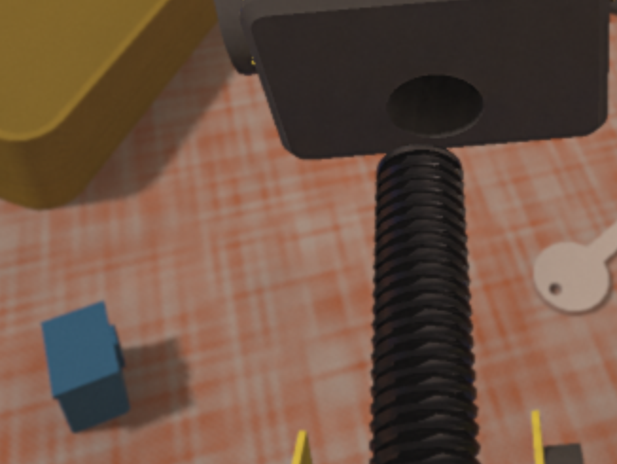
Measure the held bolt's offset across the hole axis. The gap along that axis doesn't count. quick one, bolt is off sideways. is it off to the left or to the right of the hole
to the left
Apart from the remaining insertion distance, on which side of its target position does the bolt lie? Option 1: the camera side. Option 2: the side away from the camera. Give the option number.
2
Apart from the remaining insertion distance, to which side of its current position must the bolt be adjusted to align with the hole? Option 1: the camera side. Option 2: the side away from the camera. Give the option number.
1
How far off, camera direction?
0.8 mm too far from the camera.
